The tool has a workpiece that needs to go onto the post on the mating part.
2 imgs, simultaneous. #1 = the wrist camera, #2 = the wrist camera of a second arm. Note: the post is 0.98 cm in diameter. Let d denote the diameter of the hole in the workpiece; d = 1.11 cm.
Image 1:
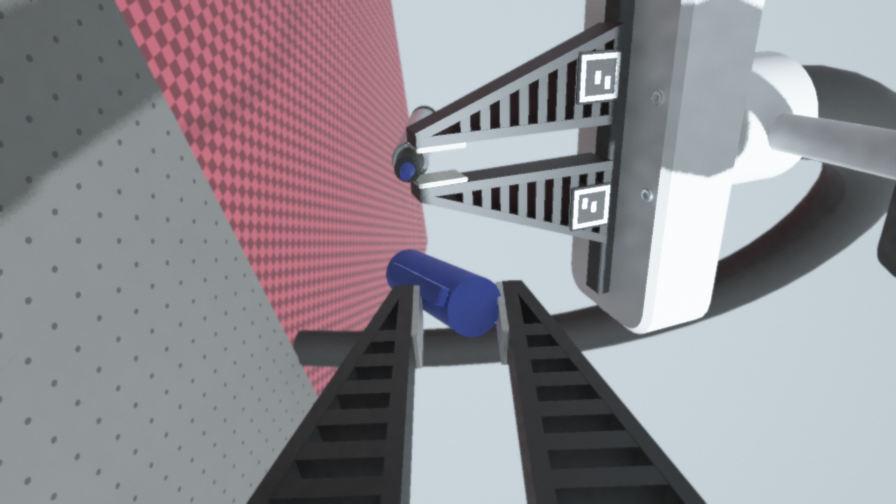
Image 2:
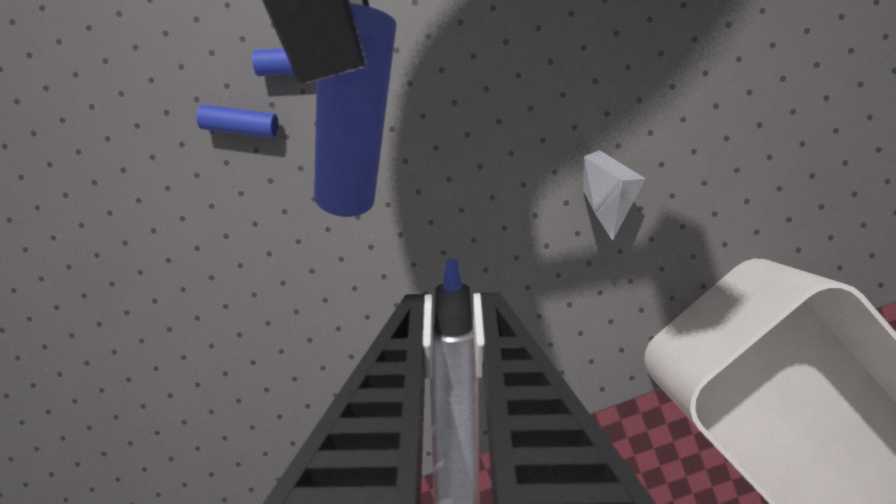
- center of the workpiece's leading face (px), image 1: x=408, y=272
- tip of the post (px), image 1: x=405, y=176
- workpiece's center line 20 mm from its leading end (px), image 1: x=434, y=286
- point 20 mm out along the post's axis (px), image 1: x=398, y=196
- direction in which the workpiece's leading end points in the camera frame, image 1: [-0.43, -0.15, 0.89]
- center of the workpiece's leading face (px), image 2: x=344, y=198
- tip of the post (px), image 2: x=451, y=260
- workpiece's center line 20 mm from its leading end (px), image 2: x=350, y=126
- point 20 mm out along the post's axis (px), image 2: x=450, y=180
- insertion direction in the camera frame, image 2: [0.02, 0.97, 0.26]
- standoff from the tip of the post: 16 mm
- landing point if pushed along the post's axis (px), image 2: x=349, y=262
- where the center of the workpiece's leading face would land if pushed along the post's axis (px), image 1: x=412, y=250
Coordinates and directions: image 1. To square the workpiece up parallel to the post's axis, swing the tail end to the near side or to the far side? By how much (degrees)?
22° to the far side
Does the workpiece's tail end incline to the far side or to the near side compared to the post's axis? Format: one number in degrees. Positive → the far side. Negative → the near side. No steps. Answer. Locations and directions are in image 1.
-22
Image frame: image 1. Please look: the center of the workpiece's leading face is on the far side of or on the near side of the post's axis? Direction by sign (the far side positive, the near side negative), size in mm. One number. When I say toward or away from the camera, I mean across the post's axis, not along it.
+24
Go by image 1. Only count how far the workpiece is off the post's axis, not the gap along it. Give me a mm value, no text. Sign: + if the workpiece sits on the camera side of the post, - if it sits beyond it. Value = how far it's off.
-24
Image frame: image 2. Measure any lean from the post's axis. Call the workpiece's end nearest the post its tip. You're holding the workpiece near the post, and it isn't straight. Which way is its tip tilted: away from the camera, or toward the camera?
away
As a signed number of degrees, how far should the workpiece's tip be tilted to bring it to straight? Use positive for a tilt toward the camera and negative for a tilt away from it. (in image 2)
+29°
